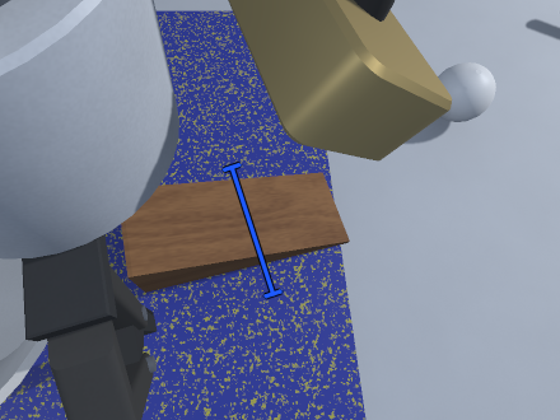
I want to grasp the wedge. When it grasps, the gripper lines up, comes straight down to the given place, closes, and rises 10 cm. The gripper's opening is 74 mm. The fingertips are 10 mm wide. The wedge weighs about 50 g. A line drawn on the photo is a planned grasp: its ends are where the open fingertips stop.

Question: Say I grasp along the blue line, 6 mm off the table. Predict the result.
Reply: It's held firmly, and lifts cleanly.
